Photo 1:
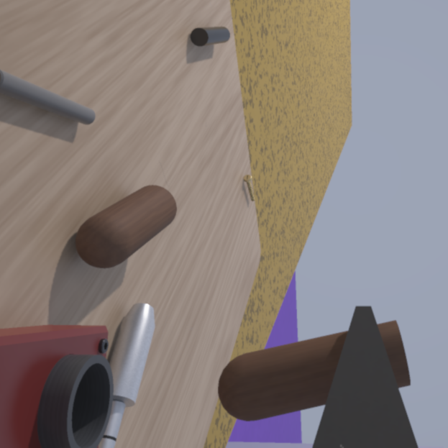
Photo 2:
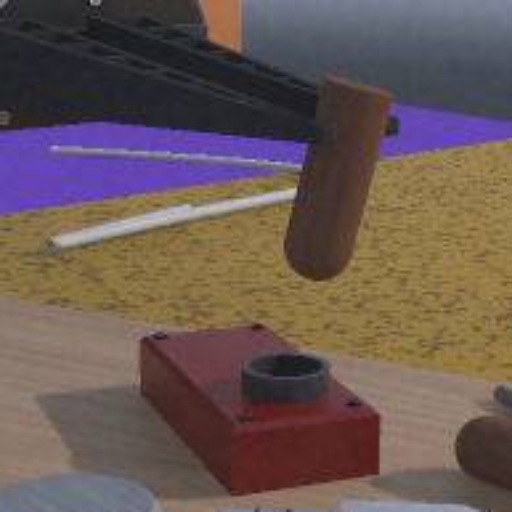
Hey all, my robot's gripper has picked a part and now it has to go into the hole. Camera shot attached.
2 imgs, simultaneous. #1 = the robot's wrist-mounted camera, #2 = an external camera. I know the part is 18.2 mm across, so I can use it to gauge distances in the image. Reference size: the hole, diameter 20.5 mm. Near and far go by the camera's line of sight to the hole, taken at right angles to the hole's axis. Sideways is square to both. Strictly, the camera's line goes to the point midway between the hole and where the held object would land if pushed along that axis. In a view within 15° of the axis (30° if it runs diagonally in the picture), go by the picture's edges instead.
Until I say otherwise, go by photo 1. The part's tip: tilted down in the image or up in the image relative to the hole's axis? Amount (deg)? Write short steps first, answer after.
Tip at [219, 393]
50 mm back along its center line: [394, 354]
If it were straight, that would be at [399, 396]
The difference has a component of 42.9 px up in the image
At about 3.77 px/mm, that's 42.9 / 3.77 = 11.4 mm
Its tail end leans asin(11.4 / 50) = 13° that way, so its tip points down in the image
Final answer: 13° down
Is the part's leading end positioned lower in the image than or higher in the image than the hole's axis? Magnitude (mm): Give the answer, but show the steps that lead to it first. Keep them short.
Tip at [219, 393], hole at [92, 404]
Gap along the axis ≈ 28.9 mm
Pushed straight in, it lands at [117, 391]
Its miss has a component of 13.8 px up in the image
Scale that way ≈ 4.0 px/mm
Offset = 13.8 / 4.0 = 3.4 mm
Final answer: 3.4 mm higher
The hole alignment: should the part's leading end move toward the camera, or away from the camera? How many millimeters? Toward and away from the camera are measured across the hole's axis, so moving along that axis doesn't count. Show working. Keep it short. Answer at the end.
Photo 1: tip at [219, 393], hole at [92, 404]
Photo 2: tip at [310, 278], hole at [286, 365]
Let g be the gap along the axis, d the offset away from photo 1's camera, and s the offset downward in photo 1
s ≈ -3.5 mm
In photo 1 it looks 32.4 mm out along the axis: 0.91 g + 0.42 d = 32.4
In photo 2 it looks 23.3 mm out along the axis: 0.95 g - 0.3 d - 0.06 s = 23.3
Solving: g = 28.9 mm, d = 14.5 mm
Final answer: 14.5 mm toward
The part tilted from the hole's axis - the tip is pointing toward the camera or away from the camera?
Toward
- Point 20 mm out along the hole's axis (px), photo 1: [168, 406]
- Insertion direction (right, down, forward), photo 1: [-1.00, 0.00, 0.05]
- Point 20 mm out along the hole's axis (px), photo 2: [286, 296]
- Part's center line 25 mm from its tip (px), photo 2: [333, 188]
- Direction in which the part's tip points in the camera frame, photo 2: [-0.28, 0.92, 0.26]
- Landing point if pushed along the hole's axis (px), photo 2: [309, 381]
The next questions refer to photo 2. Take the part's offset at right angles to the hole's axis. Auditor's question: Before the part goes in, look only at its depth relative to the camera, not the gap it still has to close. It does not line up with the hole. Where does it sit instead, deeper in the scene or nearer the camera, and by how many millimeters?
Nearer the camera, 13.7 mm
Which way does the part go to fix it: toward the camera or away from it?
Away from the camera, 13.7 mm.
